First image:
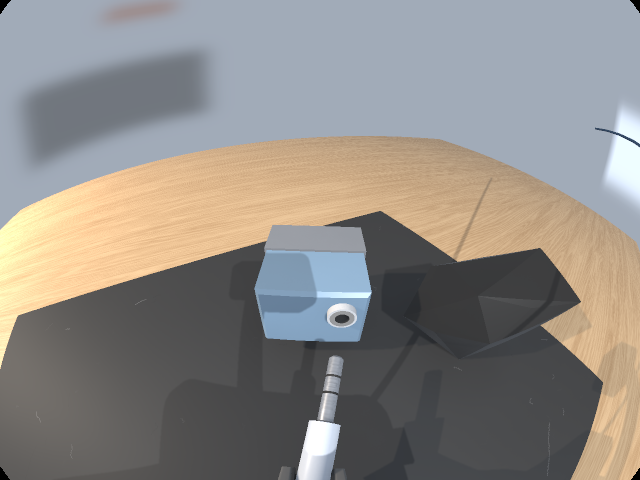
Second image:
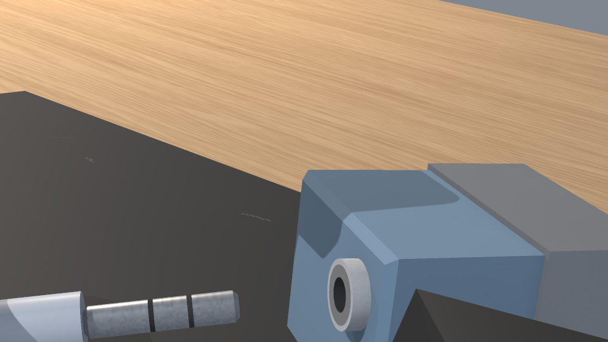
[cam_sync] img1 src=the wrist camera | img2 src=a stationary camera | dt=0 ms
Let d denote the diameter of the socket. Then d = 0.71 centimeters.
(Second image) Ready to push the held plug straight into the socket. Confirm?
Not yet. Swing the held plug's tail end 4.1 degrees up in the image and 12.1 degrees towards the camera, pivoting on its tip. Shift the held plug 1 mm up in the image and 4 mm towards the camera. Then guide it straight in.
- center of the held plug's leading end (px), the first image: (336, 357)
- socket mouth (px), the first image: (342, 319)
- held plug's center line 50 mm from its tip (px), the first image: (315, 469)
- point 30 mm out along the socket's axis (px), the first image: (345, 375)
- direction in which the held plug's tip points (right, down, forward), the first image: [0.18, -0.66, 0.73]
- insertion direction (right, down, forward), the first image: [0.02, -0.55, 0.83]
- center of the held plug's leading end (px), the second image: (238, 305)
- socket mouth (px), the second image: (339, 294)
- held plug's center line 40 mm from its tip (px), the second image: (31, 328)
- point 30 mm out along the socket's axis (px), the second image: (191, 300)
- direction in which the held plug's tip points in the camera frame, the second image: [0.99, -0.10, 0.12]
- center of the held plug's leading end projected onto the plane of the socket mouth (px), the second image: (333, 302)
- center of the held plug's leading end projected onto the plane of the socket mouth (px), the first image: (335, 322)
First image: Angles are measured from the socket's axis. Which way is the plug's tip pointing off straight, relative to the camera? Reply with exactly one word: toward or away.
toward
